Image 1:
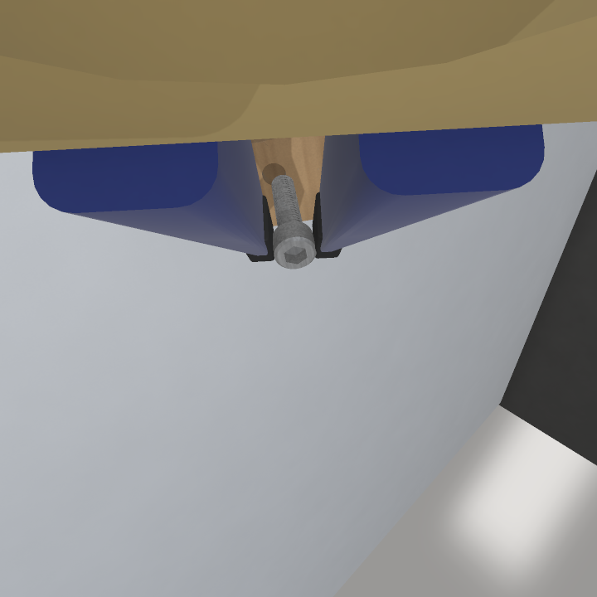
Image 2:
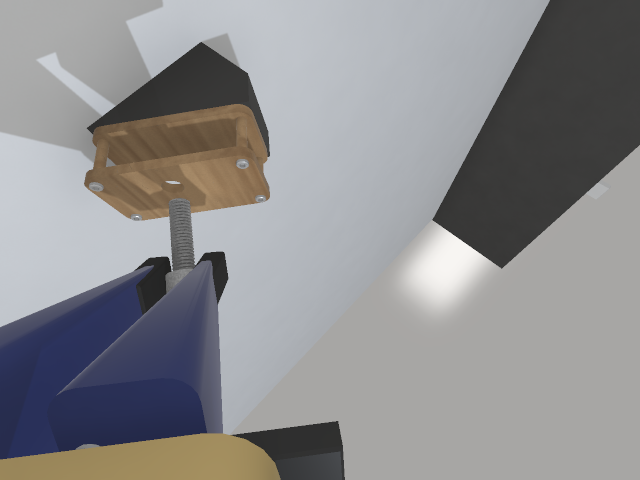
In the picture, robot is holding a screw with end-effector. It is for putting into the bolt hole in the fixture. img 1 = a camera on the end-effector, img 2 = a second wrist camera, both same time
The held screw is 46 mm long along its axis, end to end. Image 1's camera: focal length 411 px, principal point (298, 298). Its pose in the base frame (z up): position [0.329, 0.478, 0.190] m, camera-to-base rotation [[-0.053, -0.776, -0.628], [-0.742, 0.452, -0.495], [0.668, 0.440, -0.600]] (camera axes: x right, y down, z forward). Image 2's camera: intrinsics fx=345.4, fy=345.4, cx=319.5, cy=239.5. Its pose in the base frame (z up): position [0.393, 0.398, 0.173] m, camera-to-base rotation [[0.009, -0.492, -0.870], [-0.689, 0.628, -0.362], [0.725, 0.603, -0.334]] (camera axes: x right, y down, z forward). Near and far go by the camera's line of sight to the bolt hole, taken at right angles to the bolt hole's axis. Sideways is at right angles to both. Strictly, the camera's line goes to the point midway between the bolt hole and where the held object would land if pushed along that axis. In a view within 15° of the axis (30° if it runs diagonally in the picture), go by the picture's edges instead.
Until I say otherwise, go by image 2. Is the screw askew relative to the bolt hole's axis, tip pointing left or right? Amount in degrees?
5.9 deg left

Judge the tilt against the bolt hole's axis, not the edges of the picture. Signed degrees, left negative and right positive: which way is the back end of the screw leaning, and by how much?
+5.9°
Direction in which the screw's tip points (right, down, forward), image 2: [-0.20, -0.92, 0.33]
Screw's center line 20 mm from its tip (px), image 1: (287, 212)
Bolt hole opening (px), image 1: (274, 174)
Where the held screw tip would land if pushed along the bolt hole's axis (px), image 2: (180, 186)
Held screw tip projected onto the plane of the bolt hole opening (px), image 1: (282, 173)
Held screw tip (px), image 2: (179, 202)

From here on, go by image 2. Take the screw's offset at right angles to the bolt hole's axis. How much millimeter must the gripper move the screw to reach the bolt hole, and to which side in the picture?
3.4 mm to the left

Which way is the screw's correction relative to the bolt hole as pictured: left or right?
Left
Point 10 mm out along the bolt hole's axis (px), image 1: (274, 185)
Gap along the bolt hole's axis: 9.3 mm
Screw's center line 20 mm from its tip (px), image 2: (182, 241)
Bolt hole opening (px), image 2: (172, 187)
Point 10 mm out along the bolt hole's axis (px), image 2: (171, 204)

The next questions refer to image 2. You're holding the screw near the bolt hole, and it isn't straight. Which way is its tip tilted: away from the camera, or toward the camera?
toward

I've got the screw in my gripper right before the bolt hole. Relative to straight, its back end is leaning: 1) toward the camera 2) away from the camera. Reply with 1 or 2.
2
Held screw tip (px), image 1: (282, 184)
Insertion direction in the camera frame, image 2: [-0.11, -0.91, 0.40]
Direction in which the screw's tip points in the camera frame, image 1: [-0.13, -0.74, 0.66]
